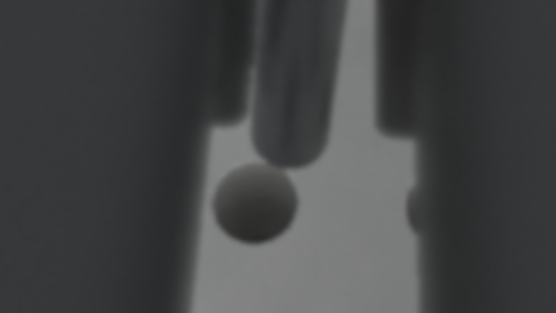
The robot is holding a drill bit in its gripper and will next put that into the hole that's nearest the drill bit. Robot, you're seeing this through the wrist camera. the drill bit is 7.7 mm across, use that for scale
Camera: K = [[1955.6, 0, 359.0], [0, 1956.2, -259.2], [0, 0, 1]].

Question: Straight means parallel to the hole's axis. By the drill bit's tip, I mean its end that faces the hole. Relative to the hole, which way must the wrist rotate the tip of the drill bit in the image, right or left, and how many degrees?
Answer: Right, 5 degrees

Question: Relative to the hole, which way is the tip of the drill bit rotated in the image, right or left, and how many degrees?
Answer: Left, 5 degrees

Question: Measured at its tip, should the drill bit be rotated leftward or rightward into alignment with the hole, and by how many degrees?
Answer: Rightward, 5°

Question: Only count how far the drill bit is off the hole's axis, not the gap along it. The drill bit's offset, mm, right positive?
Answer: 4.3 mm

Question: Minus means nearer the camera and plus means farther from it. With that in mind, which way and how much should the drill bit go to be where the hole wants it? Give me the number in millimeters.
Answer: +1.3 mm

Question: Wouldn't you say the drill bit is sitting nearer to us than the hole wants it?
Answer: Yes
